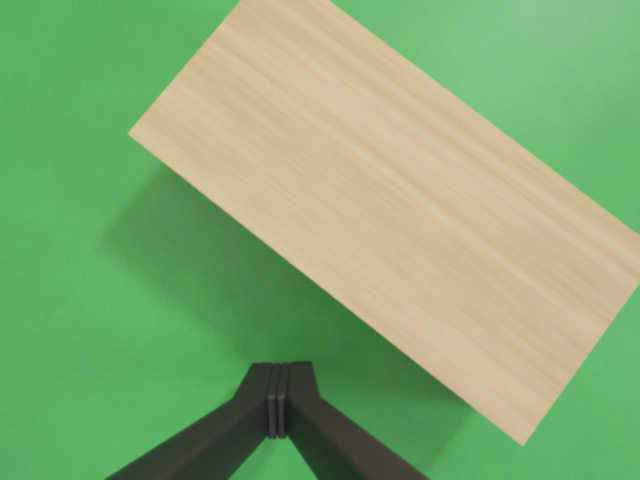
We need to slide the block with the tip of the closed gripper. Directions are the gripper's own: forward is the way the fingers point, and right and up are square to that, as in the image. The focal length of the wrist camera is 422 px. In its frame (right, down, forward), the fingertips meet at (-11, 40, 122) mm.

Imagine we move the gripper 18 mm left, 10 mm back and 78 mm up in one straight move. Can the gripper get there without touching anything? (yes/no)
no

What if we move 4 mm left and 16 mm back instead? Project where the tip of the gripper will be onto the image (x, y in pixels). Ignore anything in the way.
(261, 408)

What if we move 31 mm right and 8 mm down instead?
(389, 402)
